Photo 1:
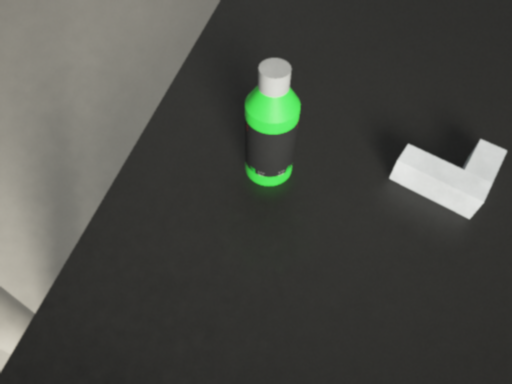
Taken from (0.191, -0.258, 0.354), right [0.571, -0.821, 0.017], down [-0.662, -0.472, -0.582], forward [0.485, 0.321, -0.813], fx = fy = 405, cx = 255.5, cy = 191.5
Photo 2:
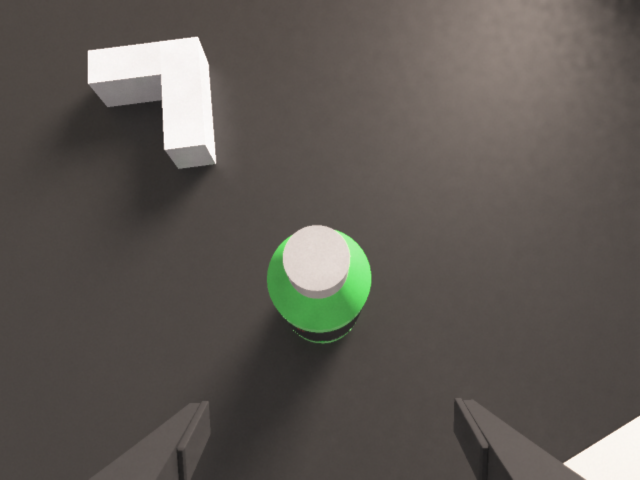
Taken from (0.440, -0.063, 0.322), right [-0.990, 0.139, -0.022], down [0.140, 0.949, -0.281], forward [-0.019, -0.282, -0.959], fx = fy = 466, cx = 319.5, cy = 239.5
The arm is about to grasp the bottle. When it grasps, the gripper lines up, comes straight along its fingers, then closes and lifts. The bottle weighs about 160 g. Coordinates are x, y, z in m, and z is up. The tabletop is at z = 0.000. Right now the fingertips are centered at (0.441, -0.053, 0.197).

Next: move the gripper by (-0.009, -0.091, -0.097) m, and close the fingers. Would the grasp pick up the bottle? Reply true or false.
false

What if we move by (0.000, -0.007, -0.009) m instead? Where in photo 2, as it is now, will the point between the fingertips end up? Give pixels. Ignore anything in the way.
(327, 385)

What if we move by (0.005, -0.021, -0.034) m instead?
(306, 341)

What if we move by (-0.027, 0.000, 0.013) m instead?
(448, 402)

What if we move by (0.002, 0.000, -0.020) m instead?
(324, 411)

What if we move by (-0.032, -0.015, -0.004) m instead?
(440, 338)
